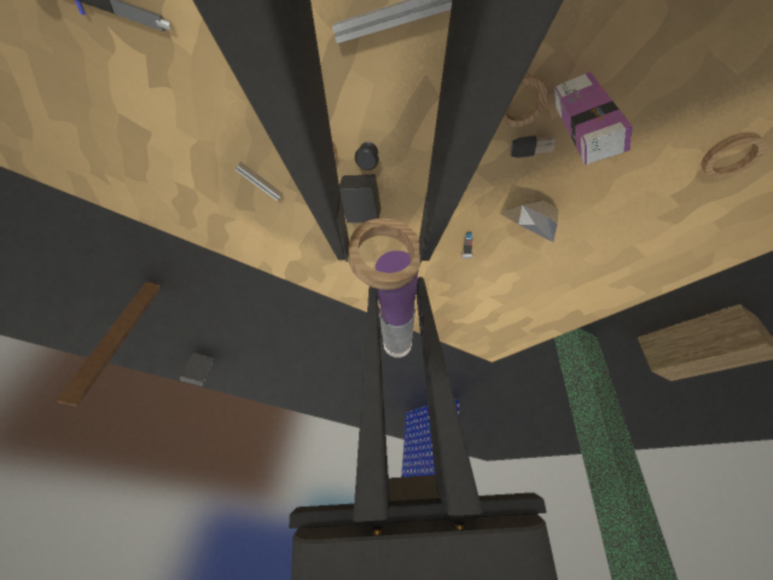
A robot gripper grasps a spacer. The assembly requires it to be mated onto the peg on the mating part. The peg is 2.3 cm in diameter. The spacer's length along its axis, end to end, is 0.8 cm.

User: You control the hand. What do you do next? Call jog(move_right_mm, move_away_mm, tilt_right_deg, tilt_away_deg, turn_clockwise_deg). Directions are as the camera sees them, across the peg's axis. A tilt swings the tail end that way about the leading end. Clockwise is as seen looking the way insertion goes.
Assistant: jog(6.1, -0.6, -11, 1, 0)
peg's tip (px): [396, 268]
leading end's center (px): [384, 257]
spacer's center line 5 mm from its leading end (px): [385, 252]
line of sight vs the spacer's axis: 33.6 degrees
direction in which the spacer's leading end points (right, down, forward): [-0.14, 0.46, 0.88]
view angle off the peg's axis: 31.3 degrees
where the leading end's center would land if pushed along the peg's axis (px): [384, 268]
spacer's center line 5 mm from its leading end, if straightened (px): [383, 252]
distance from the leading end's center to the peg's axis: 6 mm
